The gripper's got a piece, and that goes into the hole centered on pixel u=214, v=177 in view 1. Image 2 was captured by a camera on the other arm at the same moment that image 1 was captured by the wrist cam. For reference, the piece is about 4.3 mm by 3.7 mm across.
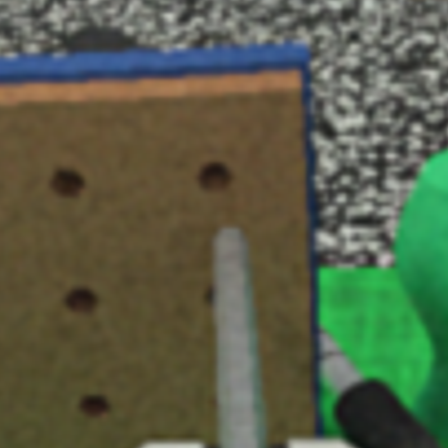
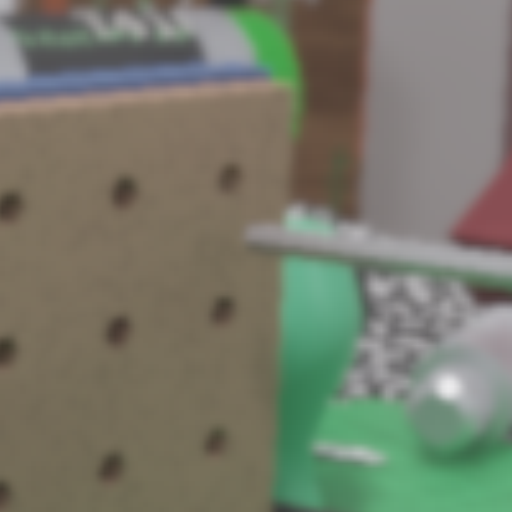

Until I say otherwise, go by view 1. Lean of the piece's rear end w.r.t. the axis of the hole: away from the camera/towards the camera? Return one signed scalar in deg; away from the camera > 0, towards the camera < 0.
-5
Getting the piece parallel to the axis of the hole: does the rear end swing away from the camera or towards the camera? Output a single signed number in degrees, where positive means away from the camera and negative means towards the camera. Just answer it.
5
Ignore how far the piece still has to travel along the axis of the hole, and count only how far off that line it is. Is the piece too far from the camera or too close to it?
Too far from the camera, by 7.5 mm.
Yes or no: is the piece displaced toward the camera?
No
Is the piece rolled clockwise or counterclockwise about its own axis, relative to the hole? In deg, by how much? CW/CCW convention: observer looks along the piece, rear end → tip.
Hard to tell from this view: somewhere between 24° clockwise and 12° counterclockwise. I'd look again from closer, or from another side.
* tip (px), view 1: (230, 240)
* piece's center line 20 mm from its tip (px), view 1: (234, 310)
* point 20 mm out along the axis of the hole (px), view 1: (216, 252)
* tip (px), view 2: (253, 238)
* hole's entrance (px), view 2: (230, 179)
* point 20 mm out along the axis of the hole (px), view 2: (339, 204)
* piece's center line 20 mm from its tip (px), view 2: (365, 253)
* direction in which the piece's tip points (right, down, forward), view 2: [-0.76, -0.04, 0.65]
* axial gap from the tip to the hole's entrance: 3.5 mm
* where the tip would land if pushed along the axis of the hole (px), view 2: (235, 233)
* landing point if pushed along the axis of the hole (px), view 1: (230, 227)
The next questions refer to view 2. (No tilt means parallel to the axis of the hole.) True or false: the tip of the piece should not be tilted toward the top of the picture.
False
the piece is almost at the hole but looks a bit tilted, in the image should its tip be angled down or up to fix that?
its tip should be angled up.
